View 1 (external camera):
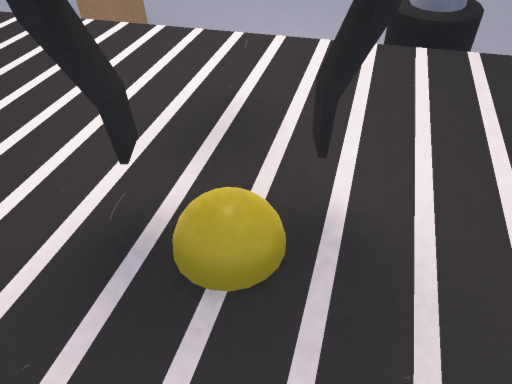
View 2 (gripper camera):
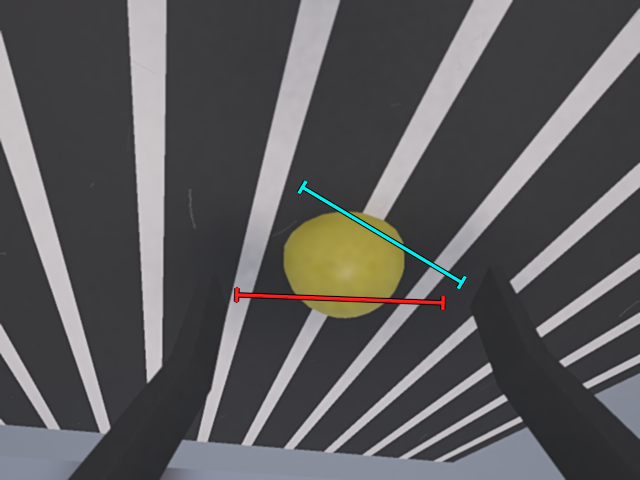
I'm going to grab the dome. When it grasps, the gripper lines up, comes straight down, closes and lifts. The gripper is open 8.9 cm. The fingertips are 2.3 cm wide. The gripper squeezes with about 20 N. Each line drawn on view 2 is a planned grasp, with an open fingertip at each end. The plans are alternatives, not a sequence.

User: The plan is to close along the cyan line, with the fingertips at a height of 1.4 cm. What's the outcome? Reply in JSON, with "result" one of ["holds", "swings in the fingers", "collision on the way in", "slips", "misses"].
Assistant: {"result": "slips"}

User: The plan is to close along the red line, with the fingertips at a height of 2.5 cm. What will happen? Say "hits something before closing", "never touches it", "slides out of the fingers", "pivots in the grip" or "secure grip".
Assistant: slides out of the fingers
